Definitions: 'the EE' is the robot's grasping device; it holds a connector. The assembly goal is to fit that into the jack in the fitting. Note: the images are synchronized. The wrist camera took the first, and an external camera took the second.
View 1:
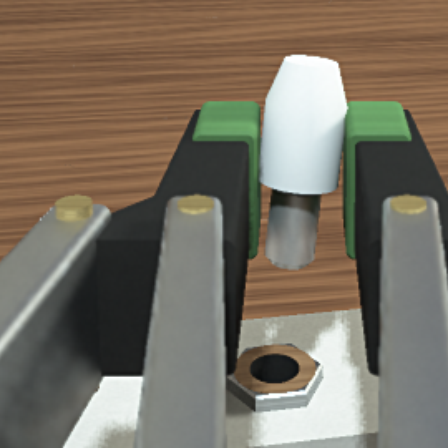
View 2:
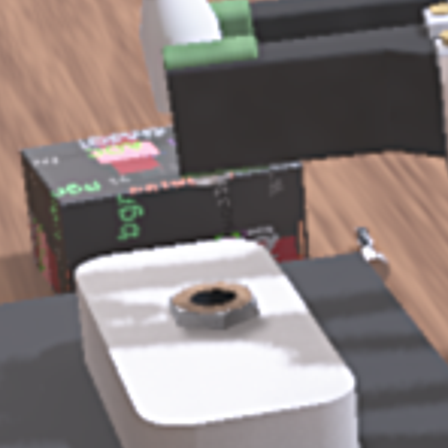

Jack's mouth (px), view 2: [213, 297]
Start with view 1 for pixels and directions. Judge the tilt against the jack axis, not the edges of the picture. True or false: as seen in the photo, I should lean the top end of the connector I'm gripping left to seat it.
True
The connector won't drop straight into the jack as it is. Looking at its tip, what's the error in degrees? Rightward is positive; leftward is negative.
-6°
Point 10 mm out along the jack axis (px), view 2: [208, 244]
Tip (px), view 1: [288, 262]
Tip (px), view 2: [212, 179]
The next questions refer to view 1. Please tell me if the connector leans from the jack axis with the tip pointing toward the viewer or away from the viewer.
Toward
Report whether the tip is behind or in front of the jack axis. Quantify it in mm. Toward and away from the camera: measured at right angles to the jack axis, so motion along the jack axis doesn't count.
In front, 1.8 mm
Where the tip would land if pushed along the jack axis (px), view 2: [222, 291]
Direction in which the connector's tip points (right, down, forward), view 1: [-0.11, 0.99, 0.10]
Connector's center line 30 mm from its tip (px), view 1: [308, 86]
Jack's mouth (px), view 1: [274, 368]
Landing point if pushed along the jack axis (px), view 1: [288, 374]
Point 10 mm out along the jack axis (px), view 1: [274, 316]
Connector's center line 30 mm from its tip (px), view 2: [173, 10]
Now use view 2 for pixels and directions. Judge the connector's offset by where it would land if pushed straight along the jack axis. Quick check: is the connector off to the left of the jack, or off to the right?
It's off to the right.
